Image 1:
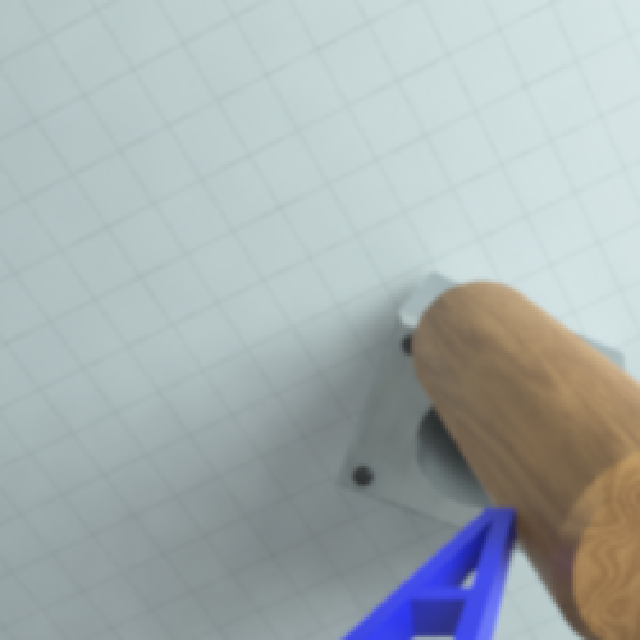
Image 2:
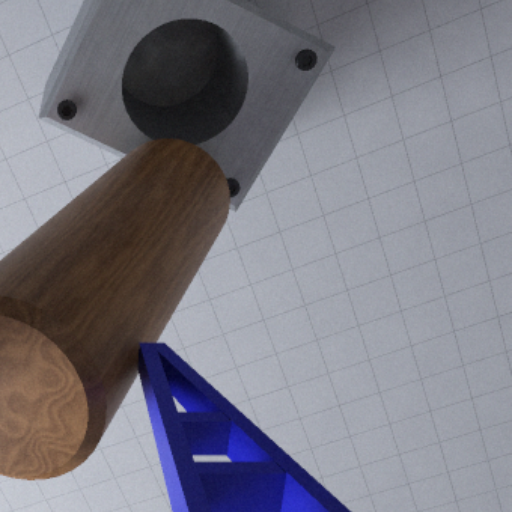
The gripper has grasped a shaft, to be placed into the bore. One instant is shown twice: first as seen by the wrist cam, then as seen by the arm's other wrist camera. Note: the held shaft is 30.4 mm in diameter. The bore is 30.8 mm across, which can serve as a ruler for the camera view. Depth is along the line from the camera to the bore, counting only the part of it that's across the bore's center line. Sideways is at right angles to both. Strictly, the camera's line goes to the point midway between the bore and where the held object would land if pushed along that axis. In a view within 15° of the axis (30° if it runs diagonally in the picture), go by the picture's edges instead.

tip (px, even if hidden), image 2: (170,196)
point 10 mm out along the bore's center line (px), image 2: (189,92)
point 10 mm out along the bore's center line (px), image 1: (476,465)
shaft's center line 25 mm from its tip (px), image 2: (144,227)

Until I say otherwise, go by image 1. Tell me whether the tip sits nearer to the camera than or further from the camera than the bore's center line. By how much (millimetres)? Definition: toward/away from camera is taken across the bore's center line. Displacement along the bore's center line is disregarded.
26 mm nearer

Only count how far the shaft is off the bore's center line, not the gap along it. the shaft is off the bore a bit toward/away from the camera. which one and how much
toward, 26 mm
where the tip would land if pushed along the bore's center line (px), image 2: (168,189)

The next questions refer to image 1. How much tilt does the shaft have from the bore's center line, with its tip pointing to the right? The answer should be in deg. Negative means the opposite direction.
-18

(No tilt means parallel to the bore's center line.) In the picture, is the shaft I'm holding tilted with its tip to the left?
Yes
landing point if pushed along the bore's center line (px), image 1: (482,339)
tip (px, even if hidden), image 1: (479,347)
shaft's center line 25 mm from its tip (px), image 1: (508,379)
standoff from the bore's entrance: 6 mm
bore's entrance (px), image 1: (480,449)
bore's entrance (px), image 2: (184,84)

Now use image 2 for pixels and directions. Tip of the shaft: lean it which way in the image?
Left

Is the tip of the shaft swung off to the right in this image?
Yes.
